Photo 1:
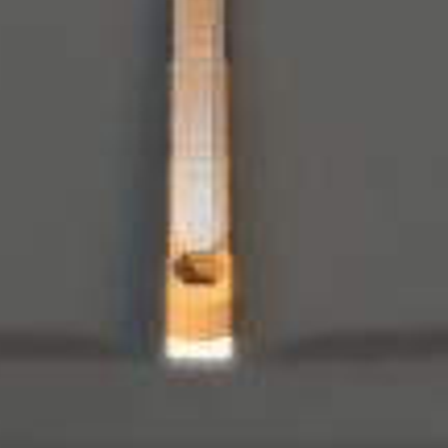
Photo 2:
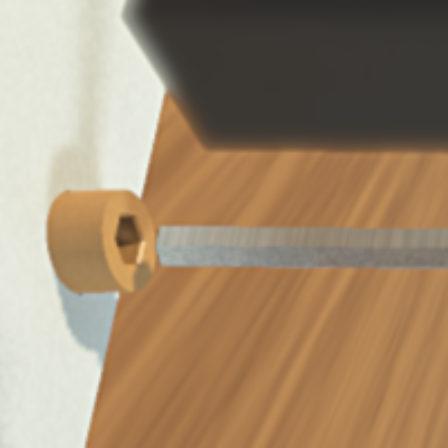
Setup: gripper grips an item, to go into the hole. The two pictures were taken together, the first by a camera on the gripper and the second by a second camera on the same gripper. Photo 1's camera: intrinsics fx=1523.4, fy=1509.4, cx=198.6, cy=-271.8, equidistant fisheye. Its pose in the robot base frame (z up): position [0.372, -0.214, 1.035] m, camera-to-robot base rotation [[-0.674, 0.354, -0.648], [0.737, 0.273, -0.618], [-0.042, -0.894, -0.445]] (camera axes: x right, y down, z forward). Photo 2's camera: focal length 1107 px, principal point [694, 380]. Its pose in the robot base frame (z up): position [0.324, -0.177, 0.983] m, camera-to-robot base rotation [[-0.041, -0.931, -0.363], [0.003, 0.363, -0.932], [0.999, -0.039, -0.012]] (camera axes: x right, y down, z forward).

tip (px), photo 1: [199, 237]
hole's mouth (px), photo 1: [200, 266]
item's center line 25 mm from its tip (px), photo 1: [199, 35]
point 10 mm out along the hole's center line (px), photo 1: [196, 195]
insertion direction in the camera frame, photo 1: [0.04, 0.89, 0.45]
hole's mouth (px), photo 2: [130, 240]
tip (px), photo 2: [163, 246]
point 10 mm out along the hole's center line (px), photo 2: [227, 236]
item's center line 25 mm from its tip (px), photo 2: [405, 248]
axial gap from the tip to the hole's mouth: 2.8 mm
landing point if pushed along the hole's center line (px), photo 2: [136, 247]
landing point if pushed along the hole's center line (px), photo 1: [200, 257]
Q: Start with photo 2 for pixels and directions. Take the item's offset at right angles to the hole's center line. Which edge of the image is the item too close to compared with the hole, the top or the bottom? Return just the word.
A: bottom
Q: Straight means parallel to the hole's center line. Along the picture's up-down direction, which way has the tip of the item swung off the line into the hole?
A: Upward
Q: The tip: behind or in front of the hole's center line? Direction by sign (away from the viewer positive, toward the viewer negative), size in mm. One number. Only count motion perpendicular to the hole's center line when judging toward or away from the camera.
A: 1.1
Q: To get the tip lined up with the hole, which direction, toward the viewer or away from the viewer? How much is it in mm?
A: toward, 1.1 mm
